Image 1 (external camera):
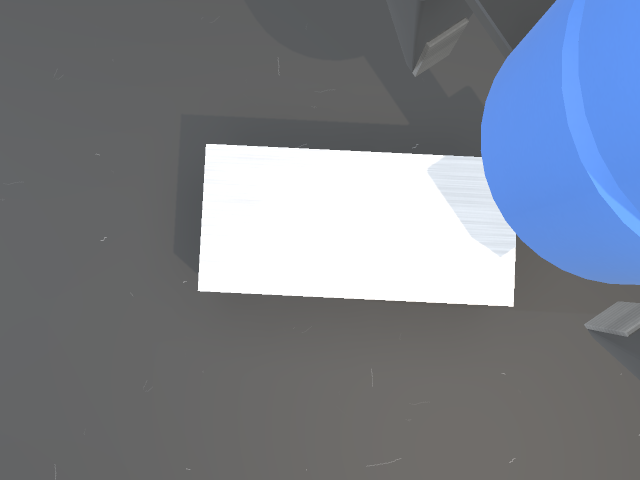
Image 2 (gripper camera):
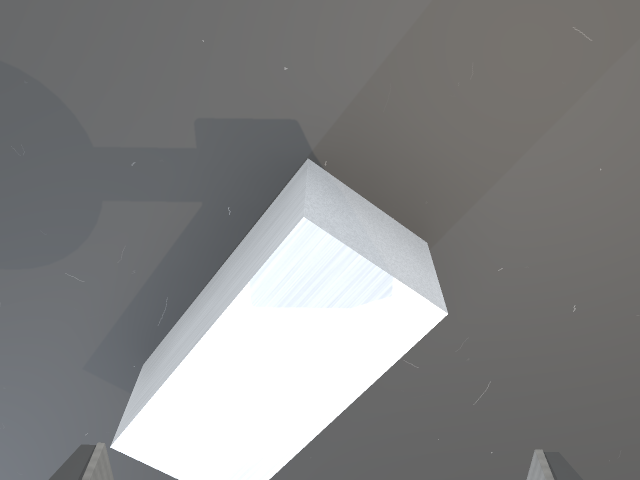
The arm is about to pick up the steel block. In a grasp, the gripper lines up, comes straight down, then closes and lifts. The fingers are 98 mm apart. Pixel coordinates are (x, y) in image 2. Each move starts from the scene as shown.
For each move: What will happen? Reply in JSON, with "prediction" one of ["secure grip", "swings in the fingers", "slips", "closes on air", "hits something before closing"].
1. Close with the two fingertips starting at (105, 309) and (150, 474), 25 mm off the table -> {"prediction": "slips"}
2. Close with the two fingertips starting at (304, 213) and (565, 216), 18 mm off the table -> {"prediction": "hits something before closing"}
